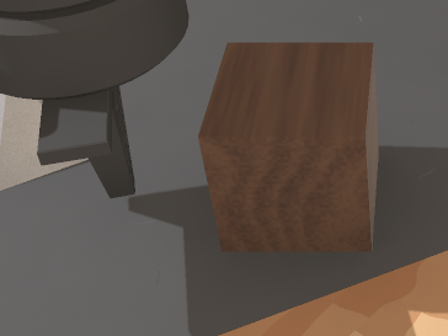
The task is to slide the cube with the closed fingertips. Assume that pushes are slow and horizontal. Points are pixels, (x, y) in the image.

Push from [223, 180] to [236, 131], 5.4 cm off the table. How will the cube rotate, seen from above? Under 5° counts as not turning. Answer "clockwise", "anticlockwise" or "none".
clockwise
